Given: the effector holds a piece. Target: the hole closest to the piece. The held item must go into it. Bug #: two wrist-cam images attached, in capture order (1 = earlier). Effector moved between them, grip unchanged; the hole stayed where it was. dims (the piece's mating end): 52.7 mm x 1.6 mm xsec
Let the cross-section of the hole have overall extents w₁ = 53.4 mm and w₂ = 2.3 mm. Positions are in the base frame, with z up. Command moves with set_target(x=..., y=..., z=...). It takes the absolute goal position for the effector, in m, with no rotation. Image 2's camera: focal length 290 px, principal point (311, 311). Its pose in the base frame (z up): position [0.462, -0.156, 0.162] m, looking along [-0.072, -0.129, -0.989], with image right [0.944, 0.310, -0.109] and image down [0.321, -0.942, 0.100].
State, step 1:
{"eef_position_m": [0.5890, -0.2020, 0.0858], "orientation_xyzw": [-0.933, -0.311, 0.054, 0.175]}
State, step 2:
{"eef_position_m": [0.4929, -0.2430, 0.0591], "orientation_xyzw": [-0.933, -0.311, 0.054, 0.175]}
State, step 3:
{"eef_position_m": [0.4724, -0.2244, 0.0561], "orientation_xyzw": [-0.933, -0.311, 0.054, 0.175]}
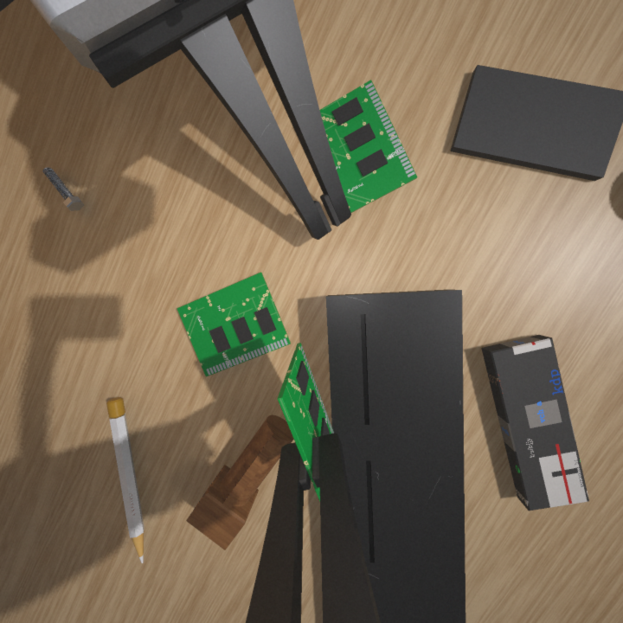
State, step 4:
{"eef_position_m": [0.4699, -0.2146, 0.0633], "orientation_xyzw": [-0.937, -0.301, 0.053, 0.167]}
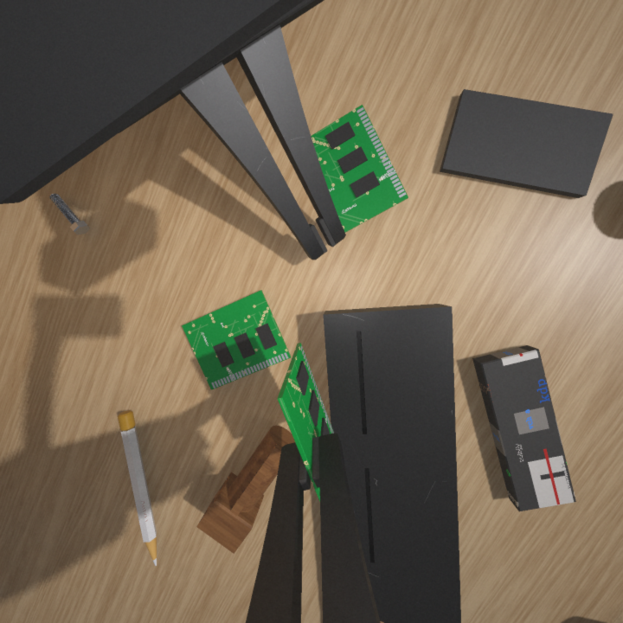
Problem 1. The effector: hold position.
set_target(x=0.4699, y=-0.2146, z=0.0633)
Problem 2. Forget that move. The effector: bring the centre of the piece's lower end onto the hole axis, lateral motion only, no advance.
set_target(x=0.4895, y=-0.2077, z=0.0633)
